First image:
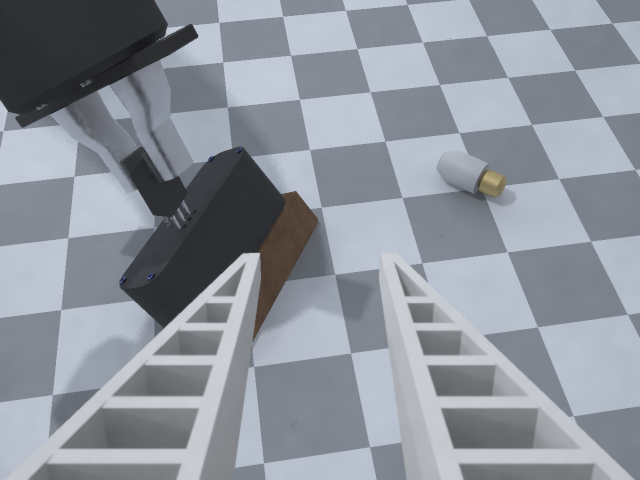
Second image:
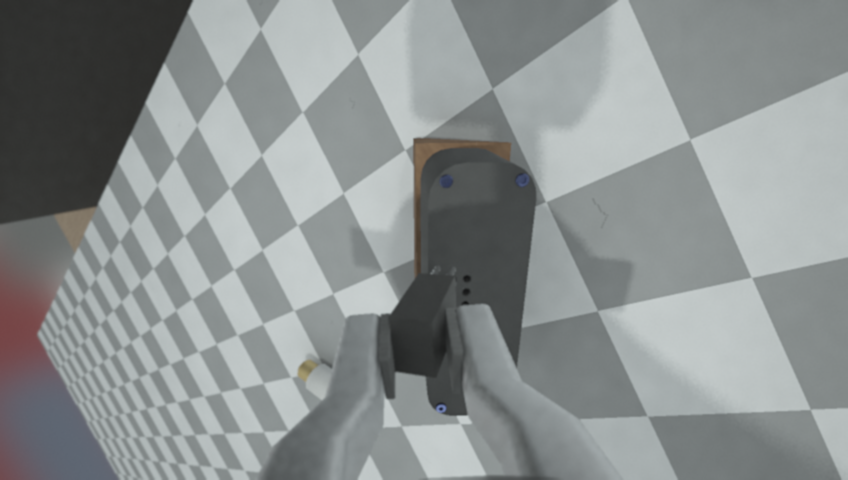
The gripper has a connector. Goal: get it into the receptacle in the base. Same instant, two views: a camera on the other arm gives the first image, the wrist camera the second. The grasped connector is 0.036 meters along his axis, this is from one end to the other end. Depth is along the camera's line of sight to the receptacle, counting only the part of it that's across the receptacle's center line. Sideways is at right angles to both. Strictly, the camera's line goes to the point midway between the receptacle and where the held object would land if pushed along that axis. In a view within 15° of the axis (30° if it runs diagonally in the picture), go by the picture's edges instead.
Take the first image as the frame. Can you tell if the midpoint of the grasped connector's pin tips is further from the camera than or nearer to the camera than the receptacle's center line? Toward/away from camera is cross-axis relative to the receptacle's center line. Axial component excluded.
nearer

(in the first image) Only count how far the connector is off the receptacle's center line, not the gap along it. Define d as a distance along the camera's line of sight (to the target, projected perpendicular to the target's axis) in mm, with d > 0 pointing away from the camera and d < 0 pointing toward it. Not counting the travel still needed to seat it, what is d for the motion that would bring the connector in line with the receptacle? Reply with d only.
8.1

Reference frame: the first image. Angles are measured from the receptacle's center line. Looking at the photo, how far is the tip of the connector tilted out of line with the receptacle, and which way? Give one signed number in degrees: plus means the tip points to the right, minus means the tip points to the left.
-11°

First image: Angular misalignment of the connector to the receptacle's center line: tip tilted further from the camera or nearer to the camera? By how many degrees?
further, 17°

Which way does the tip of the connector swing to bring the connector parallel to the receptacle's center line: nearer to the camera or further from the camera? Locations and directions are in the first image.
nearer
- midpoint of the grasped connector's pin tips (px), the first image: (179, 220)
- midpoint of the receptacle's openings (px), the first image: (186, 219)
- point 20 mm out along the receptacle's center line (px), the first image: (160, 191)
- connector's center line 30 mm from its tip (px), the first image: (154, 174)
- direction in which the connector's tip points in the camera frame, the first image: [0.25, 0.68, 0.69]
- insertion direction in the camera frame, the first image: [0.54, 0.68, 0.50]
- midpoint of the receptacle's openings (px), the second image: (459, 292)
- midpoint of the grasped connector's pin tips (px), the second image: (446, 282)
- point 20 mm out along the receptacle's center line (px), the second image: (469, 323)
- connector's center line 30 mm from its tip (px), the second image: (419, 333)
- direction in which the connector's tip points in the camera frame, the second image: [0.29, -0.36, 0.89]
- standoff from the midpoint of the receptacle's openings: 5.3 mm
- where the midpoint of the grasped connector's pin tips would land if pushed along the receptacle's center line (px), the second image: (444, 275)
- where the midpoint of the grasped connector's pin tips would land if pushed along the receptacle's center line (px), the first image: (186, 227)

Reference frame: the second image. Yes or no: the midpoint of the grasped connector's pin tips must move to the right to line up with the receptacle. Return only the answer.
yes

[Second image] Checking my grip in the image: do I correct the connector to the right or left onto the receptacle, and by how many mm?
Right, 3.2 mm

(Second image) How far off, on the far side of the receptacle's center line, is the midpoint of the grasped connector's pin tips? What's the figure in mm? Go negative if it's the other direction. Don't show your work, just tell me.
-7.9

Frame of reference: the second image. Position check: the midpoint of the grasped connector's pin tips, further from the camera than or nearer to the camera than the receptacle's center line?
nearer
